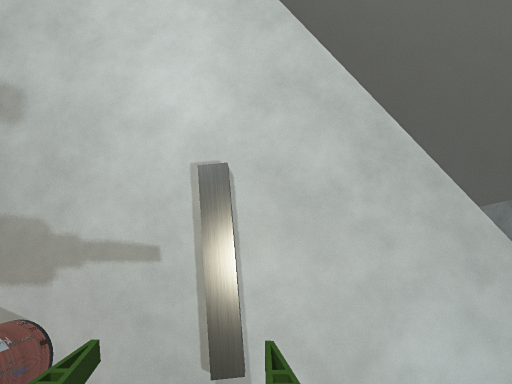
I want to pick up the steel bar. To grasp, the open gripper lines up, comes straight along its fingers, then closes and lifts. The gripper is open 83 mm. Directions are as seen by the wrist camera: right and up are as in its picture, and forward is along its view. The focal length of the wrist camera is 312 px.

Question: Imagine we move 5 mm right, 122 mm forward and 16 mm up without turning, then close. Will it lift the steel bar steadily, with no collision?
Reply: Yes

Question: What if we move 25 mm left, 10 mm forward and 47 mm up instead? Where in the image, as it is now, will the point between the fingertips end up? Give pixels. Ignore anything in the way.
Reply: [139, 254]

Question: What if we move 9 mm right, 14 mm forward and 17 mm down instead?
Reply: [205, 368]

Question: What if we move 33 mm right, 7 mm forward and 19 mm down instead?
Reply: [247, 379]

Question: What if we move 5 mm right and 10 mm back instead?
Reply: [187, 362]
